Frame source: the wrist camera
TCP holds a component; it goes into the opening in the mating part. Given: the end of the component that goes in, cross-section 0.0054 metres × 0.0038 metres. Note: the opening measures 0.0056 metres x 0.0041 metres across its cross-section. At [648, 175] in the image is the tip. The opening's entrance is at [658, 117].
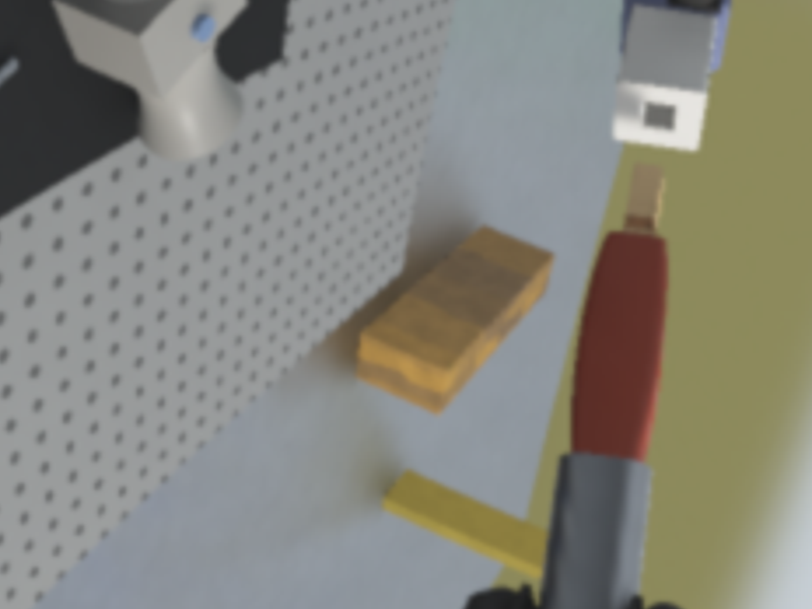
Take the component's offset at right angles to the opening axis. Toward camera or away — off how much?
3 mm away from the camera.
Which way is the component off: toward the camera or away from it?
Away from the camera, 3 mm.
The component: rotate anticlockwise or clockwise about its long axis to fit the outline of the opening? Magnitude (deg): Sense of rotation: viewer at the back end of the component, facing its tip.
Hard to tell from this view: probably between 22° clockwise and 13° anticlockwise. A closer look or another angle would help.
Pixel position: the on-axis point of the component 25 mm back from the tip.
[621, 355]
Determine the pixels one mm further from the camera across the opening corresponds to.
4.4
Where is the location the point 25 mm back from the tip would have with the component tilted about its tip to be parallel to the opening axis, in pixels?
[621, 355]
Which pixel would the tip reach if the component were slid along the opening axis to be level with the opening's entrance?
[656, 128]
